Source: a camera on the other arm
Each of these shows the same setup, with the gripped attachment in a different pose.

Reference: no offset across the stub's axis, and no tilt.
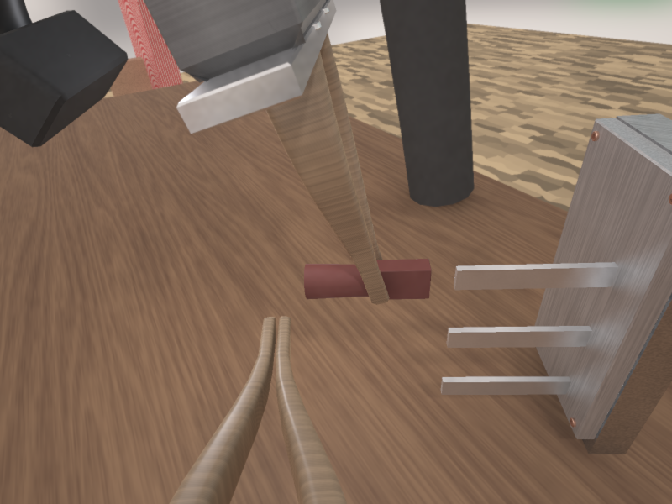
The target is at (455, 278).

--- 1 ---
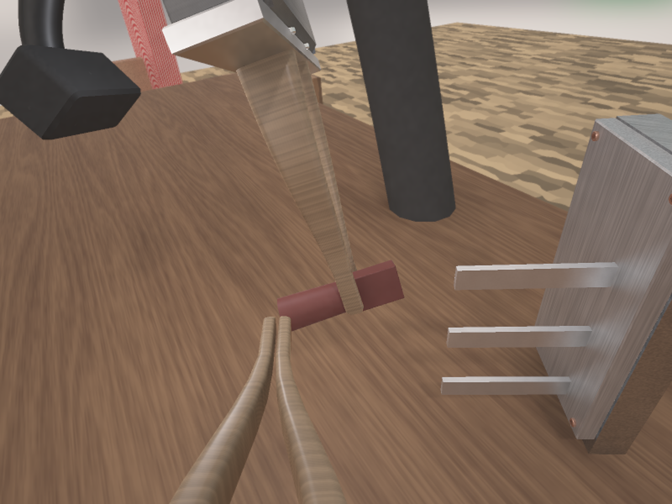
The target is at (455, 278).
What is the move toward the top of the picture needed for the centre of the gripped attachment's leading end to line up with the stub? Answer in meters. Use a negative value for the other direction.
-0.0004
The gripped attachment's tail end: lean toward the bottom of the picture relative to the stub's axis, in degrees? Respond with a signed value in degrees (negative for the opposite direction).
17
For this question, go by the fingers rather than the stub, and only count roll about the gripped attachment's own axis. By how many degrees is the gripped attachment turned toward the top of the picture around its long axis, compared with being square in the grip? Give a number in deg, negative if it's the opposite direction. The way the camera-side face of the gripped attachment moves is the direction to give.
-1
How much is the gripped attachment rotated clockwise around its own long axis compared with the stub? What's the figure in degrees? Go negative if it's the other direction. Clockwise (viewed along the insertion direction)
-17
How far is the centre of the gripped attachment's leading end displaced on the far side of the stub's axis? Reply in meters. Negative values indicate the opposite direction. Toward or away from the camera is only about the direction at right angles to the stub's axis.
0.0025
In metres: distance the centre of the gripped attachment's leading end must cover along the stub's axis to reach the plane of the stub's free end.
0.0235 m

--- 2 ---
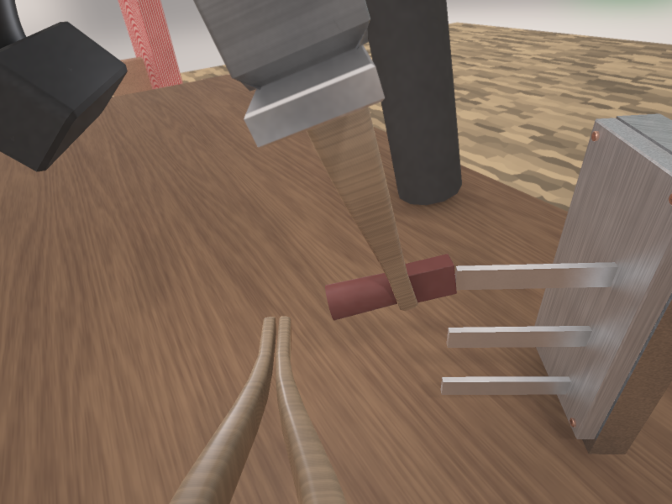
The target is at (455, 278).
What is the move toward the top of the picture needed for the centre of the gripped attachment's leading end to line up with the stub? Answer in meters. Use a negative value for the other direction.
-0.0019
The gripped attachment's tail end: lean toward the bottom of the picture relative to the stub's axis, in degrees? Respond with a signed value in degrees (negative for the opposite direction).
12
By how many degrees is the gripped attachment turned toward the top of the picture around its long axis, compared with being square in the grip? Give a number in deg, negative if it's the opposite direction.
0
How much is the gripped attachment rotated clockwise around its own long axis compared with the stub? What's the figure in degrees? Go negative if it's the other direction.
0
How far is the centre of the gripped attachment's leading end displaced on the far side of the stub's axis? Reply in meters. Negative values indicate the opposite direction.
-0.0040
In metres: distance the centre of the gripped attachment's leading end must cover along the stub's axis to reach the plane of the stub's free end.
0.0019 m

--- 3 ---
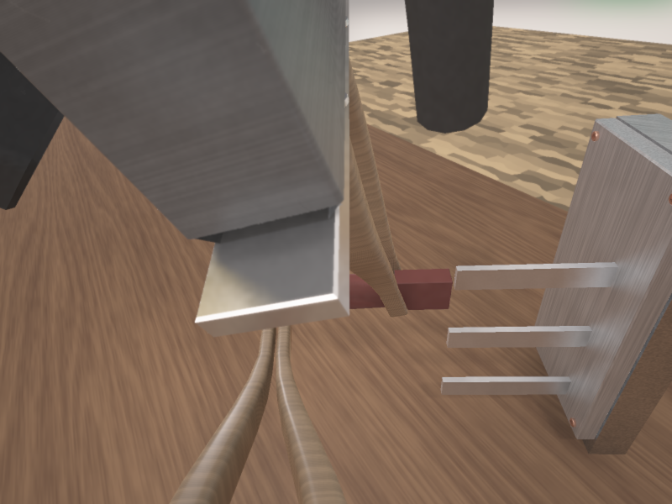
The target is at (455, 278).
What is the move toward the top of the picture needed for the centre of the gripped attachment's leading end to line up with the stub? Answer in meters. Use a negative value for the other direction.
0.0044
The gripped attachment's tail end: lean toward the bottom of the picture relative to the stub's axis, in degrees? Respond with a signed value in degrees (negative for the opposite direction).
0
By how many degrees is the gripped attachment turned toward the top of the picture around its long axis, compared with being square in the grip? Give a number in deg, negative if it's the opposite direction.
13
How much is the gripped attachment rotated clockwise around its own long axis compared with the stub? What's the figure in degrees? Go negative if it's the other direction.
4
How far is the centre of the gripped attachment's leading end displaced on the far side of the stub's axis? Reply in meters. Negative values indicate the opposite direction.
-0.0051
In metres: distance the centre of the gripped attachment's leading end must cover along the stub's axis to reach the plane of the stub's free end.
0.0038 m

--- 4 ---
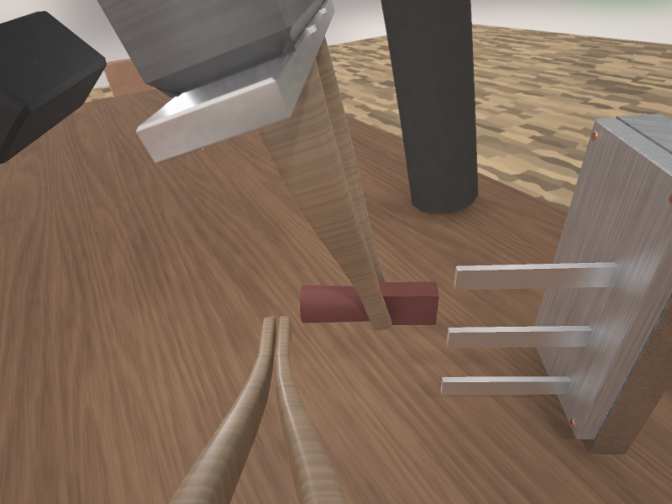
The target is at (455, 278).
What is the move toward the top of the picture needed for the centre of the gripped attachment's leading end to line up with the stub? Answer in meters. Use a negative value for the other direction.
0.0099
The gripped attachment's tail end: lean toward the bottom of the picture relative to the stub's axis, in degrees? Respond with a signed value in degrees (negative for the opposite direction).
-1
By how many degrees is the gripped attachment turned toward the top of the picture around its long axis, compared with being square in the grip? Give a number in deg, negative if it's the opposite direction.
0
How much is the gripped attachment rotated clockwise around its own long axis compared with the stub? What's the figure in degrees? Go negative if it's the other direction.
0
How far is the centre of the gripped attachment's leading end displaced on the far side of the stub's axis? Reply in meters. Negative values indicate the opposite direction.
-0.0130
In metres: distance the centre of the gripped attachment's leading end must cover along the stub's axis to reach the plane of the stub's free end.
0.0105 m

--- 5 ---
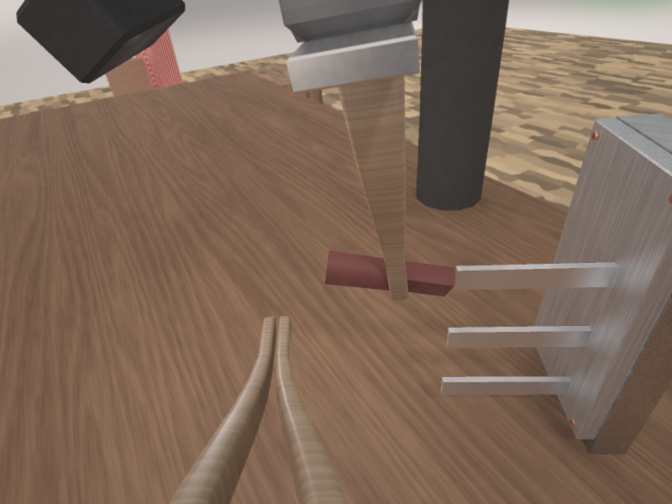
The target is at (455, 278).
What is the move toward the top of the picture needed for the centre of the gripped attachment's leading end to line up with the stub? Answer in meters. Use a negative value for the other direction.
0.0018
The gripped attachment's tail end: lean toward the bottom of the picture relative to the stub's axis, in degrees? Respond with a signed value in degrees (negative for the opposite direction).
-9
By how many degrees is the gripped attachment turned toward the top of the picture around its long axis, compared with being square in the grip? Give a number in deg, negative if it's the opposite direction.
-32
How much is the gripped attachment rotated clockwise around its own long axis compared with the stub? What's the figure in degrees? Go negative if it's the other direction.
32
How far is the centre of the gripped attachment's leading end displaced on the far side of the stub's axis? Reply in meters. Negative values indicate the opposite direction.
0.0013
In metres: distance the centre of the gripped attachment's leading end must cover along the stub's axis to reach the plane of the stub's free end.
0.0022 m

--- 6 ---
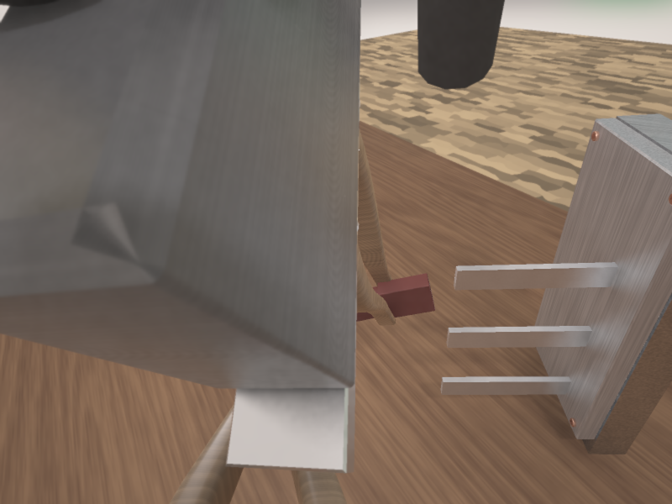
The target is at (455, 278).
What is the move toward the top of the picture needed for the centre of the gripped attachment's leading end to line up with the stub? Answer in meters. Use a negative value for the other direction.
0.0056
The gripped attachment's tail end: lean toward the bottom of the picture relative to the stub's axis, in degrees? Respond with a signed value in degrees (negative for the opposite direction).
9
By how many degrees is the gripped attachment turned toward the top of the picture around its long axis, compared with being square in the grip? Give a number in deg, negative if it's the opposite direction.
26
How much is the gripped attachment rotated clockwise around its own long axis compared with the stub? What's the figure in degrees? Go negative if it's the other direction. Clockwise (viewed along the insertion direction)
2
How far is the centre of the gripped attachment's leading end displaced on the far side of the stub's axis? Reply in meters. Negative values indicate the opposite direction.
0.0049
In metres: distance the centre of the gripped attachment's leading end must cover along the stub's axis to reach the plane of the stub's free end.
0.0094 m
